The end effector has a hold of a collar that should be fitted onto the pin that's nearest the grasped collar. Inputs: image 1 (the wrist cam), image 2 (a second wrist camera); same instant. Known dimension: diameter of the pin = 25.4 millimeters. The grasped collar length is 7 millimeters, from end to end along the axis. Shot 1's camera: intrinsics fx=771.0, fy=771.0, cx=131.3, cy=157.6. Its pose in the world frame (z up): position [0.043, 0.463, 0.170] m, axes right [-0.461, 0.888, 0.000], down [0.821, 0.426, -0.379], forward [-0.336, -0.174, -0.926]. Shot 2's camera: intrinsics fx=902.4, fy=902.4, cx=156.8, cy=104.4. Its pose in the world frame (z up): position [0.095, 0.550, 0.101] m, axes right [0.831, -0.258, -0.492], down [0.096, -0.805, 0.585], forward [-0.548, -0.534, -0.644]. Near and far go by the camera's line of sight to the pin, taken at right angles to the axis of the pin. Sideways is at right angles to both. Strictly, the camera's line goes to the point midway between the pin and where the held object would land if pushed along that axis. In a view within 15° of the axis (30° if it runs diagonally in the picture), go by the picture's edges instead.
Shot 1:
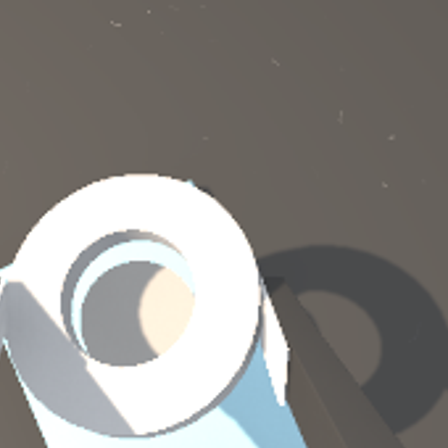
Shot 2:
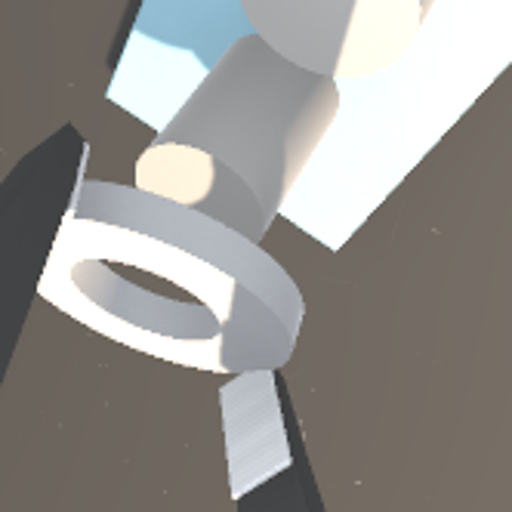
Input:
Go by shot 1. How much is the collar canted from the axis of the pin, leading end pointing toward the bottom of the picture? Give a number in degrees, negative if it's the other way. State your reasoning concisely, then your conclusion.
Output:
Leading end at (135, 304)
10 mm back along its center line: (121, 291)
If it were straight, that would be at (135, 293)
The difference has a component of 3.2 px toward the top of the picture
At about 5.46 px/mm, that's 3.2 / 5.46 = 0.6 mm
Its tail end leans asin(0.6 / 10) = 3° that way, so its leading end points toward the bottom of the picture
Answer: 3
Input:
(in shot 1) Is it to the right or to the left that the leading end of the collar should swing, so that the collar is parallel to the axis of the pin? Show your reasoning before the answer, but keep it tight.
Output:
Leading end at (135, 304)
10 mm back along its center line: (121, 291)
If it were straight, that would be at (135, 293)
The difference has a component of 14.0 px to the left
At about 5.51 px/mm, that's 14.0 / 5.51 = 2.5 mm
Its tail end leans asin(2.5 / 10) = 14° that way, so its leading end points to the right
Answer: left
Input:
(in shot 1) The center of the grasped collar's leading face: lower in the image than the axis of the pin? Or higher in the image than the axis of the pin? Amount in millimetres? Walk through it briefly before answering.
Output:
Leading end at (135, 304), pin at (139, 319)
Gap along the axis ≈ 14.9 mm
Pushed straight on, it lands at (135, 319)
Its miss has a component of 0.0 px toward the bottom of the picture
Scale that way ≈ 4.76 px/mm
Offset = 0.0 / 4.76 = 0.0 mm
Answer: 0.0 mm
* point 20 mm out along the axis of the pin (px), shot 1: (140, 299)
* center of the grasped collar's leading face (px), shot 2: (159, 265)
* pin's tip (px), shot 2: (197, 201)
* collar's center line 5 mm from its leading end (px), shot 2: (148, 291)
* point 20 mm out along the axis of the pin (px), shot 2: (139, 282)
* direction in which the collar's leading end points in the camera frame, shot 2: [0.36, -0.77, 0.52]
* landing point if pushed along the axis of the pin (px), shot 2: (200, 205)
